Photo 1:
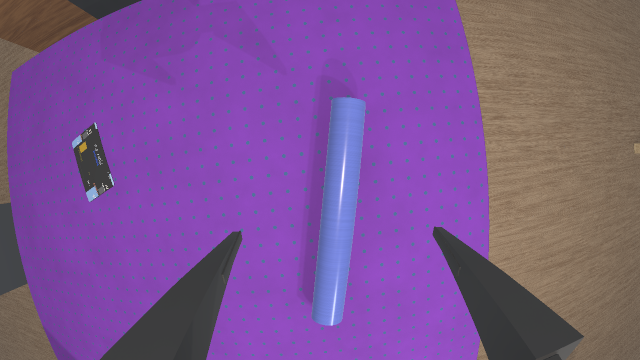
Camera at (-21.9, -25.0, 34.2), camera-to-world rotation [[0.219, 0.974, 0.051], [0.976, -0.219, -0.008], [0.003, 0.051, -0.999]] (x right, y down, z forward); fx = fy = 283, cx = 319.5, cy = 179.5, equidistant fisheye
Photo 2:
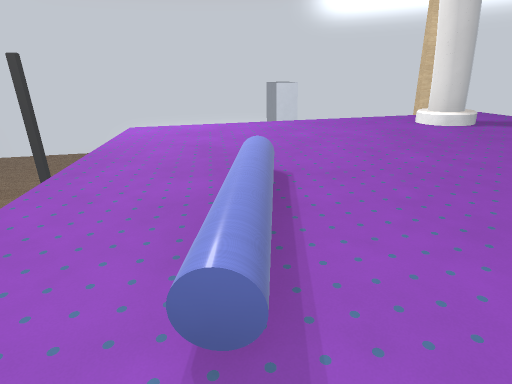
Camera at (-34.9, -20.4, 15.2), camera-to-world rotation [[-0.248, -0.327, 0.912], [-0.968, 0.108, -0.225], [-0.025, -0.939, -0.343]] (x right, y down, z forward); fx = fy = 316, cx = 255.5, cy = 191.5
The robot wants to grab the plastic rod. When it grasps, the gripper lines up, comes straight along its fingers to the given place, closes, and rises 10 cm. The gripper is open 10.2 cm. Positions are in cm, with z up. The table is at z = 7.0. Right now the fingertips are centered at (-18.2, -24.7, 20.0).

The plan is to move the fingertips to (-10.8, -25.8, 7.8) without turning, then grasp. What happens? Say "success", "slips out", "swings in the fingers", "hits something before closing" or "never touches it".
success

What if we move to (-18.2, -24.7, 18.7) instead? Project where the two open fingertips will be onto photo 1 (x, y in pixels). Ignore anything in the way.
(248, 229) and (424, 225)

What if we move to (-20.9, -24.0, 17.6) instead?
(252, 178) and (421, 176)

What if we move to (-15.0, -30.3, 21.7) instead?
(160, 310) and (346, 322)

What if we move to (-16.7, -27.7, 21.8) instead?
(188, 280) and (394, 283)
